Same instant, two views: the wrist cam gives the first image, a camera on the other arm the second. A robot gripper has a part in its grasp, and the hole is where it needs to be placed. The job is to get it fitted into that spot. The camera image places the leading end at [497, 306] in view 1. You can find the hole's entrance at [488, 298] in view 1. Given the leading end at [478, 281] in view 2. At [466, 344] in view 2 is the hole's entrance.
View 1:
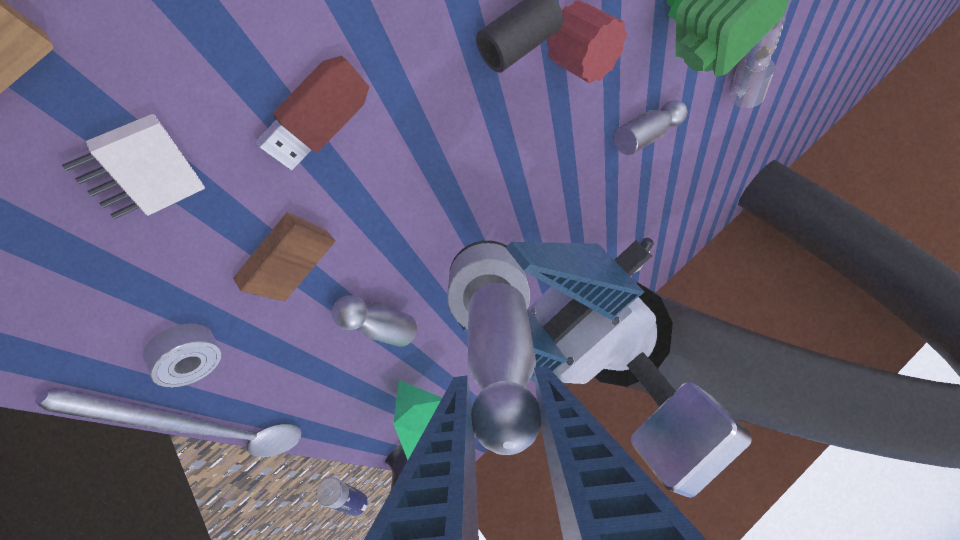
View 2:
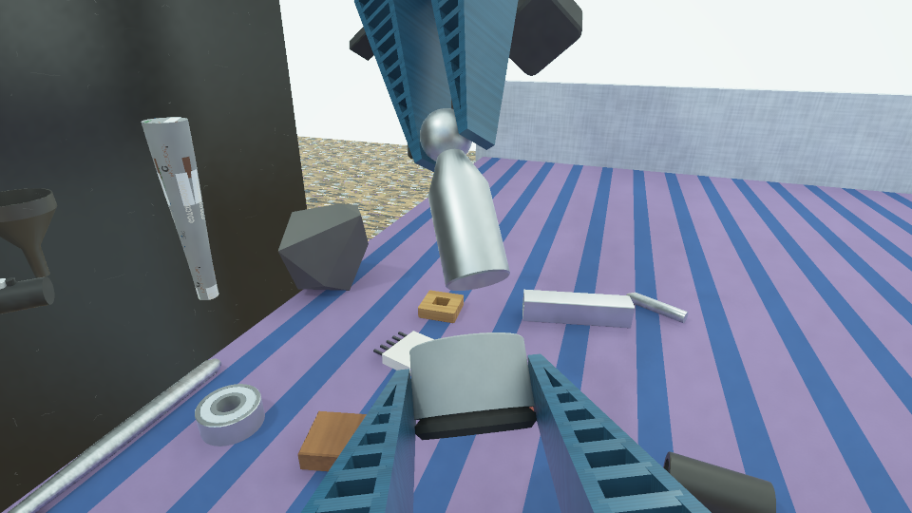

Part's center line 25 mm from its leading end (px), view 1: [500, 351]
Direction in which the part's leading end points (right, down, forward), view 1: [-0.01, -0.48, 0.88]
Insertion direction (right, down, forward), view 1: [-0.02, -0.38, 0.92]
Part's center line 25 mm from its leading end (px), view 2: [462, 208]
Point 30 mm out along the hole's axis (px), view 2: [455, 248]
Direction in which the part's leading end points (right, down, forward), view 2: [0.20, 0.94, -0.29]
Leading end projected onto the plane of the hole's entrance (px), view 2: [486, 344]
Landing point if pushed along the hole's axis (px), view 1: [494, 284]
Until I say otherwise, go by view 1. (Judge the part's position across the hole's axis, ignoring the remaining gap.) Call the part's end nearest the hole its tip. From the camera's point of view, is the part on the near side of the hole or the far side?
The near side.
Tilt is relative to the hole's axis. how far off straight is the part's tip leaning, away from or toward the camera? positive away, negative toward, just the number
-6°
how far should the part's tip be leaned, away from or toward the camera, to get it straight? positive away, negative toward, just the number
+6°
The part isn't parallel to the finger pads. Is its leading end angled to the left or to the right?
Right
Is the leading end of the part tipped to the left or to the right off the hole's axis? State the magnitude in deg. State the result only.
1° right
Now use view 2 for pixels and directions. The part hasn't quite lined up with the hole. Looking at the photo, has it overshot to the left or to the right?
It has overshot to the right.
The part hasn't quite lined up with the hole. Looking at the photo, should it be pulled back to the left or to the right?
It should be pulled back to the left.
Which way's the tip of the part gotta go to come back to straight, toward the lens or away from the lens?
Toward
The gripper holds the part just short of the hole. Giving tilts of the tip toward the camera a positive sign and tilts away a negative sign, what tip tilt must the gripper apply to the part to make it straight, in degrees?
+4°
